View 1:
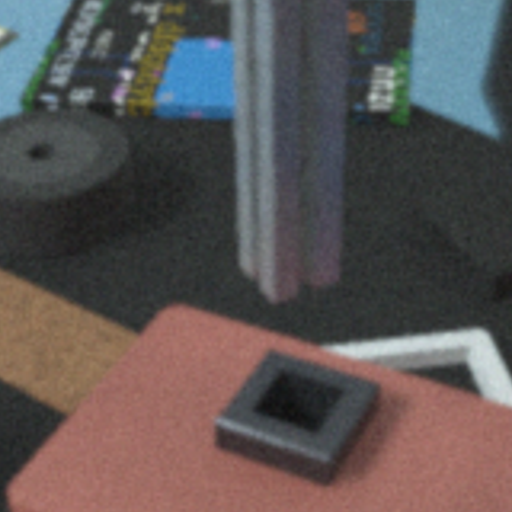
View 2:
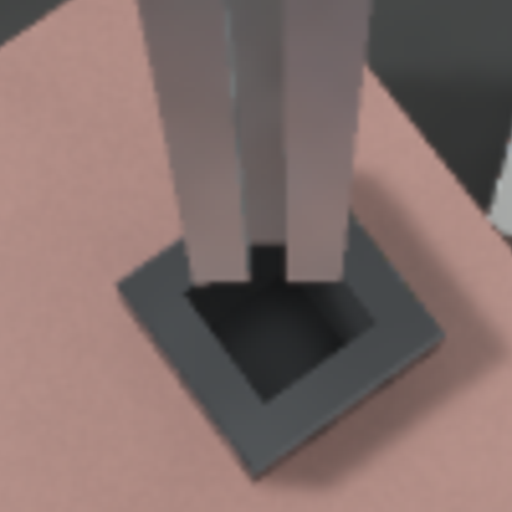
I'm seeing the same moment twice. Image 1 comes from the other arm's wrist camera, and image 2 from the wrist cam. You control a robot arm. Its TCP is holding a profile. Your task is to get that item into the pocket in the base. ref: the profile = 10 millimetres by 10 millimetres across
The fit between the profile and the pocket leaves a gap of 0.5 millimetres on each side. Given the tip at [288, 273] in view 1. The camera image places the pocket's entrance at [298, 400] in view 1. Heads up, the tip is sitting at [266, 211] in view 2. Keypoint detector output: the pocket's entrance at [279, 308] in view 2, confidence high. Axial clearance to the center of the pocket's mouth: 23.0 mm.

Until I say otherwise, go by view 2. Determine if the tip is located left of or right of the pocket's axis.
Left
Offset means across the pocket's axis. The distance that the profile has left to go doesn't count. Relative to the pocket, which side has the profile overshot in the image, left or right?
Left
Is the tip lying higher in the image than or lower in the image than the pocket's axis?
Higher
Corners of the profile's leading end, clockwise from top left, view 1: [240, 265], [302, 244], [338, 280], [274, 303]
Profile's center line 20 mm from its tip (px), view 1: [289, 145]
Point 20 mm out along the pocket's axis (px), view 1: [303, 295]
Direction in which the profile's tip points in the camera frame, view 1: [0.10, 0.71, 0.70]
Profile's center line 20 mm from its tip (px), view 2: [263, 120]
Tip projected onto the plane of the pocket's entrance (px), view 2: [263, 285]
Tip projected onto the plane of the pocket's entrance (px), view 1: [284, 395]
